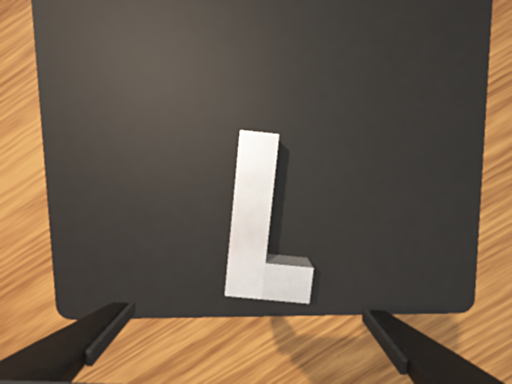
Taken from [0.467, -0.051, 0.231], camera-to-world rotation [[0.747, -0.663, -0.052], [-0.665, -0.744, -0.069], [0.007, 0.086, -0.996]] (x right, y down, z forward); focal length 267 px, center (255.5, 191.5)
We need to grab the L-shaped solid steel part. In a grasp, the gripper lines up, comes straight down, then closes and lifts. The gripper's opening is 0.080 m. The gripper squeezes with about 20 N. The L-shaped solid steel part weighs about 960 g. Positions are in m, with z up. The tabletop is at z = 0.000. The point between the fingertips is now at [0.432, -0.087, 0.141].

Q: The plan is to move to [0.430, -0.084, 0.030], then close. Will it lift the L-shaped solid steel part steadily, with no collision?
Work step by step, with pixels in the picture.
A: Open fingertips: [194, 232] and [299, 235]
Their height above the table: 0.030 m
Way in: clear.
Between the pads: nothing. They close 0.005 m short of it.
Answer: No

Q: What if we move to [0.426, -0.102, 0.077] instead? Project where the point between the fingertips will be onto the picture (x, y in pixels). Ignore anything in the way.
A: [260, 279]

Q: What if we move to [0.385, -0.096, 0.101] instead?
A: [193, 340]
